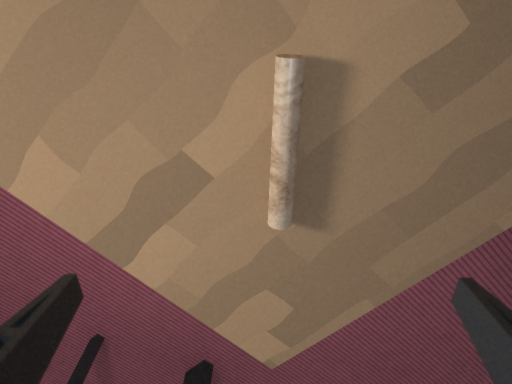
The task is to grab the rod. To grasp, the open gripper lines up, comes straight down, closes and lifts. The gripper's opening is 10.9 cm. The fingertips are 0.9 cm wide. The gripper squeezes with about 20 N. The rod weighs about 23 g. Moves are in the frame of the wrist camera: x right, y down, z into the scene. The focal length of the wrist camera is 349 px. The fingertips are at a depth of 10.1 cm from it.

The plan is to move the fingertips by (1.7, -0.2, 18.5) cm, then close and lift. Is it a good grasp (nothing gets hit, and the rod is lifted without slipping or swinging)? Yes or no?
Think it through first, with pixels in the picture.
Open fingertips: (213, 222) and (346, 223)
Their height above the table: 0.7 cm
Way in: clear.
The fingers overlap it by 1.2 cm from their tips.
Width at the pads: 1.9 cm
Once gripped, the pads press on it head-on.
Weight: about 23 g
Center of mass: (284, 149), 6.3 cm horizontally from the middle of where it's gripped
The pads can hold that.
Answer: Yes
